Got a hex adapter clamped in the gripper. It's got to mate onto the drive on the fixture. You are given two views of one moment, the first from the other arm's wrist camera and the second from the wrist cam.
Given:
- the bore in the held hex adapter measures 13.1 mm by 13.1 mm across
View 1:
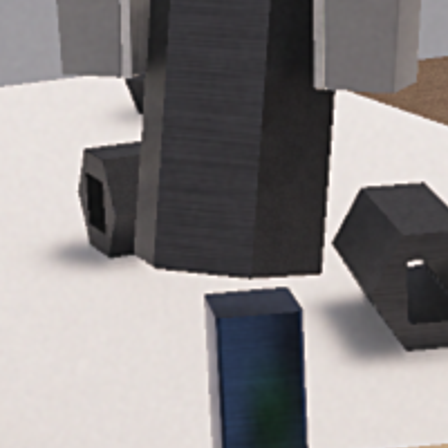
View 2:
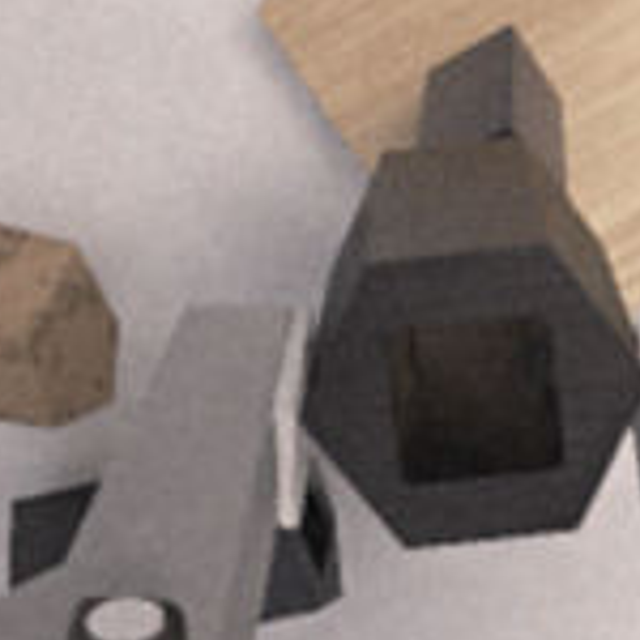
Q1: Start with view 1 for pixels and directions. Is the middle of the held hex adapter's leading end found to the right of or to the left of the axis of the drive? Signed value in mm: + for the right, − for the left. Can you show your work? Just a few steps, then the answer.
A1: Leading end at (226, 265), drive at (252, 302)
Gap along the axis ≈ 6.3 mm
Pushed straight on, it lands at (228, 307)
Its miss has a component of 24.2 px to the left
Scale that way ≈ 6.97 px/mm
Offset = 24.2 / 6.97 = 3.5 mm
Answer: -3.5
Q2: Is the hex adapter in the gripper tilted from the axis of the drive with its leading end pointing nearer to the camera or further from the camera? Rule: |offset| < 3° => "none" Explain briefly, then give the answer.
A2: If it were straight, the hex adapter would be seen about 74° from end-on
It's seen about 83° from end-on
Its rear end leans 83 - 74 = 9° further from the camera, so its leading end points nearer to the camera
Answer: nearer
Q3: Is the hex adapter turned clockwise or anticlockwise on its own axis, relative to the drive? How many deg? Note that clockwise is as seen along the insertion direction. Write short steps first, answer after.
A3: Across its leading end, its midline runs from (139, 256) to (316, 274)
Matched to the drive, that would run from (135, 261) to (317, 269)
So it's rolled about 26° clockwise
Answer: 26° clockwise
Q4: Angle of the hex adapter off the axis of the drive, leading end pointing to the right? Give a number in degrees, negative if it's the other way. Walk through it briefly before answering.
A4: Leading end at (226, 265)
30 mm back along its center line: (241, 54)
If it were straight, that would be at (216, 57)
The difference has a component of 24.7 px to the right
At about 7.16 px/mm, that's 24.7 / 7.16 = 3.4 mm
Its rear end leans asin(3.4 / 30) = 7° that way, so its leading end points to the left
Answer: -7
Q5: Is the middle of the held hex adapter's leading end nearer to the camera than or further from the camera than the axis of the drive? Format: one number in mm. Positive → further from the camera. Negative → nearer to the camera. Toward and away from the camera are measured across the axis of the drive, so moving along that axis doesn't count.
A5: -2.2
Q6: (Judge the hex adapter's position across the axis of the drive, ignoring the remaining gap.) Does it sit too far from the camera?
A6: No.
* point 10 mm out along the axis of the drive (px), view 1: (249, 235)
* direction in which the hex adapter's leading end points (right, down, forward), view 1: [-0.07, 0.99, 0.10]
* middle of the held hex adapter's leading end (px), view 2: (465, 259)
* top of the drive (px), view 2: (489, 203)
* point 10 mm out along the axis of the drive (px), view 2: (488, 245)
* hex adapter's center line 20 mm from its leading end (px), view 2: (469, 318)
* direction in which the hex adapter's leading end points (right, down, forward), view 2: [-0.03, -0.22, 0.98]
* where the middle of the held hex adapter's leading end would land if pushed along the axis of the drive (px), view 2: (467, 232)
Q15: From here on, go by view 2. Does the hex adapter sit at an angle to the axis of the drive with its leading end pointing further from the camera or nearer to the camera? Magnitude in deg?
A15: 11° further
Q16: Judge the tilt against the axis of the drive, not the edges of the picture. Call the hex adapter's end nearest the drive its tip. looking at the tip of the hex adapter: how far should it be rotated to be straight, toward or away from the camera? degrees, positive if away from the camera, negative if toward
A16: -11°
